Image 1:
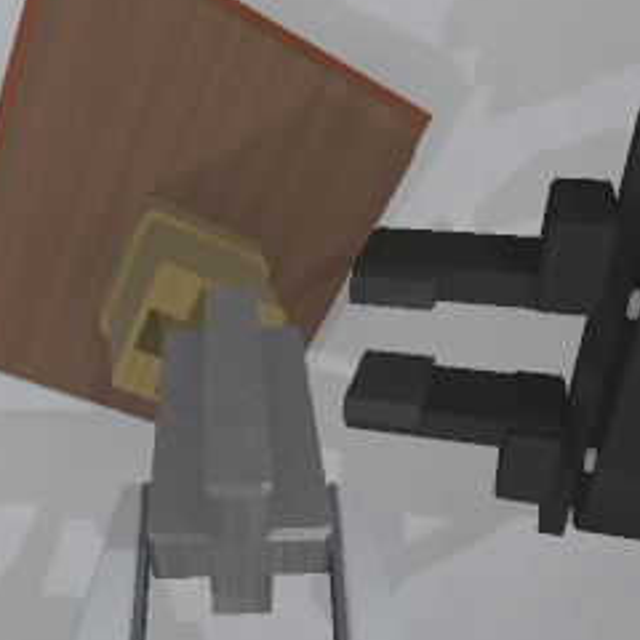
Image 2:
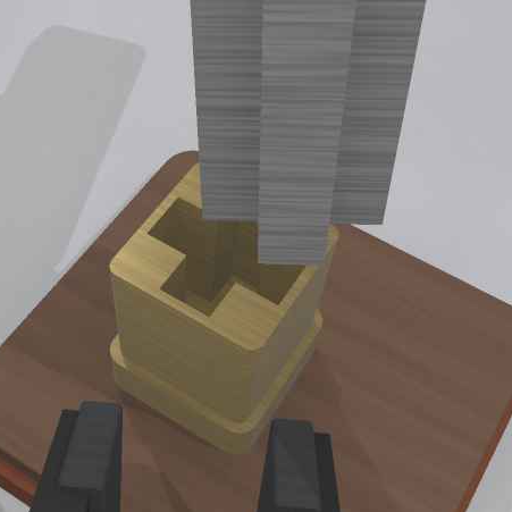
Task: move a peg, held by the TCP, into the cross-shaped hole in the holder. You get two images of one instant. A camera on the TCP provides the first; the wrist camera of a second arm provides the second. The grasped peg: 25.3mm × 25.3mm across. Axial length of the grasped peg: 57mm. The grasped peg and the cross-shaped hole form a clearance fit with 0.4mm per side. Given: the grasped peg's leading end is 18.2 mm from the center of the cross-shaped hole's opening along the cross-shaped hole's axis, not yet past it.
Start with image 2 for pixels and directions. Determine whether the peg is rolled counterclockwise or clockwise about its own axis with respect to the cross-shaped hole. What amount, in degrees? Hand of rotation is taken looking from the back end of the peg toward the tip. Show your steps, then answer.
Across its tip, its midline runs from (213, 204) to (371, 209)
Matched to the cross-shaped hole, that would run from (224, 180) to (363, 235)
So it's rolled about 28° counterclockwise
Answer: Counterclockwise, 28 deg
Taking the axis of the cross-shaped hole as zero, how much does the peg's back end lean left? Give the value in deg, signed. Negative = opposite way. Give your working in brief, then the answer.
Tip at (291, 207)
30 mm back along its center line: (304, 11)
If it were straight, that would be at (326, 34)
The difference has a component of 24.5 px left
At about 8.82 px/mm, that's 24.5 / 8.82 = 2.8 mm
Its back end leans asin(2.8 / 30) = 5° that way, so its tip points right
Answer: 5
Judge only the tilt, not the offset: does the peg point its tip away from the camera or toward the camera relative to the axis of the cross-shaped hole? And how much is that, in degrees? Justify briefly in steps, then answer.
If it were straight, the peg would be seen about 40° from end-on
It's seen about 48° from end-on
Its back end leans 48 - 40 = 8° away from the camera, so its tip points toward the camera
Answer: Toward, 8 deg
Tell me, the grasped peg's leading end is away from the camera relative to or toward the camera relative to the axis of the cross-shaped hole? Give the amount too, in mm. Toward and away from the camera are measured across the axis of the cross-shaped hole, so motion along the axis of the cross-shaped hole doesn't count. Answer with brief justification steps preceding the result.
Image 2: tip at (291, 207), cross-shaped hole at (226, 249)
Image 1: tip at (232, 345), cross-shaped hole at (198, 349)
Let g be the gap along the axis, d the offset away from image 2's camera, and s the offset to the right in image 2
s ≈ 9.2 mm
In image 2 it looks 7.0 mm out along the axis: 0.6 g + 0.8 d - 0.05 s = 7.0
In image 1 it looks 6.5 mm across the axis (right is positive): -0.97 d + 0.26 s = 6.5
Solving: g = 18.1 mm, d = -4.2 mm
Answer: Toward, 4.2 mm
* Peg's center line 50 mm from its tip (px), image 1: (239, 522)
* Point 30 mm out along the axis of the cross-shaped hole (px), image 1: (217, 419)
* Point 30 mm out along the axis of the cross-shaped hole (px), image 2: (239, 117)
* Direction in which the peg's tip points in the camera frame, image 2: [0.04, 0.61, 0.79]
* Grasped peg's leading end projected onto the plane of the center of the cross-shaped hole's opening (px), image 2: (277, 277)
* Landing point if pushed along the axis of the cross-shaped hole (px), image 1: (218, 308)
